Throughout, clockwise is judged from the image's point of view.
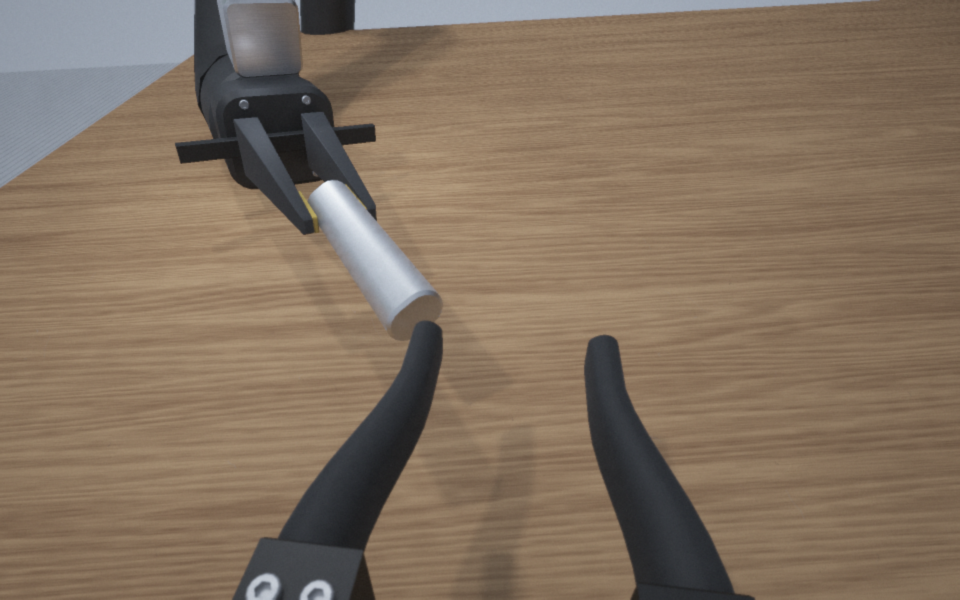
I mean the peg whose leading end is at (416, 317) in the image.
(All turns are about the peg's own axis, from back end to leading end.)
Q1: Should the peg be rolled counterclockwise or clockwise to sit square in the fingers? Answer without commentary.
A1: clockwise
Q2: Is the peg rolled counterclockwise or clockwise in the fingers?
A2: counterclockwise
